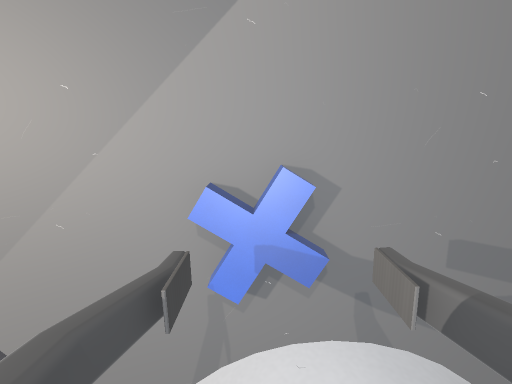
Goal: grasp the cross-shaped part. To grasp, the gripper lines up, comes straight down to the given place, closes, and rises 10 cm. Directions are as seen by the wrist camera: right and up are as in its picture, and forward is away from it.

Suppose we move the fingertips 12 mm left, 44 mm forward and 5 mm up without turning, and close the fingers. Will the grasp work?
Yes

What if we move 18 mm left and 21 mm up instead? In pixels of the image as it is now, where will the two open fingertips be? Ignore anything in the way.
[153, 224] and [335, 220]

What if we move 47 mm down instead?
[190, 364] and [373, 362]
